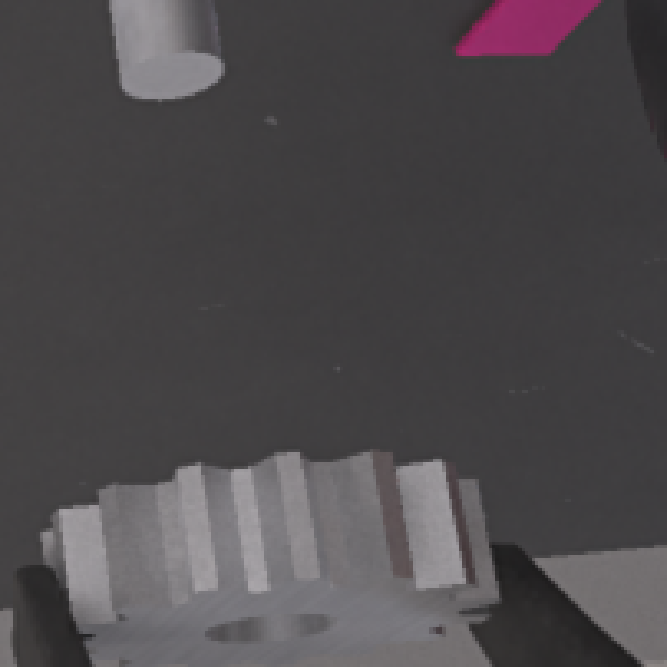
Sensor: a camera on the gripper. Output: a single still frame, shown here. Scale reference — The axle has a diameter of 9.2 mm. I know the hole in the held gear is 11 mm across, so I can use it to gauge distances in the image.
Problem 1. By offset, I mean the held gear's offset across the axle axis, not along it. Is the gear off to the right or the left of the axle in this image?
The right
